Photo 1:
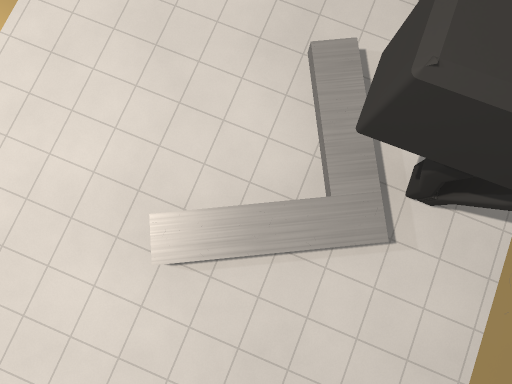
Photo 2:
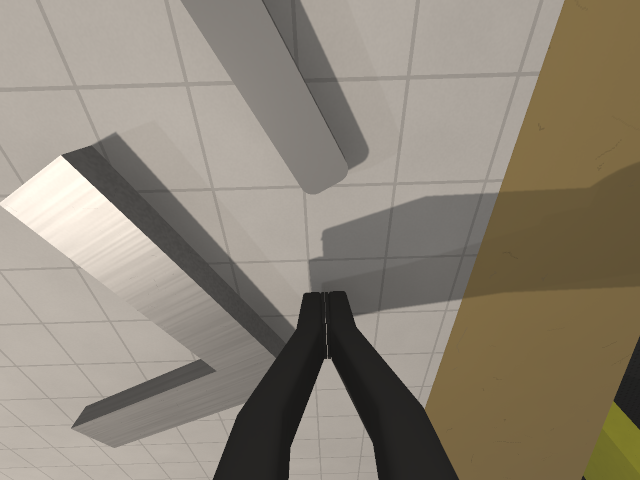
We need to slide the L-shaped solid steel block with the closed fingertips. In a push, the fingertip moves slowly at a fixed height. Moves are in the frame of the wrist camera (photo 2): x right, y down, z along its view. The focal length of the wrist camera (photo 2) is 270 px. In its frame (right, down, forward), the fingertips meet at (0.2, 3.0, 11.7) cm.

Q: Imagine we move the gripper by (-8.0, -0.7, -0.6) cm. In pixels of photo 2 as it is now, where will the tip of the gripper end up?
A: (130, 296)

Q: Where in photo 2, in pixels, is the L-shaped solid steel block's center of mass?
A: (177, 356)

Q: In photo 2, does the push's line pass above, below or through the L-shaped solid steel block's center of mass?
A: Above it

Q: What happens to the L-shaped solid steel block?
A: It slides, and turns counterclockwise by about 25° (seen from above).
